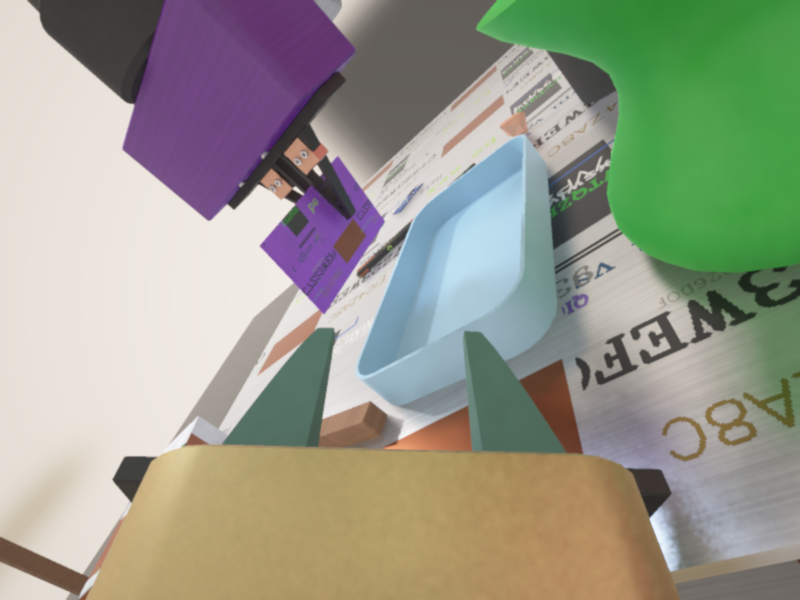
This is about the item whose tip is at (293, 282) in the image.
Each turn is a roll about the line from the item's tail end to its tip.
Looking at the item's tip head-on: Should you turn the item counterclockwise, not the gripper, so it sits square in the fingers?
Yes
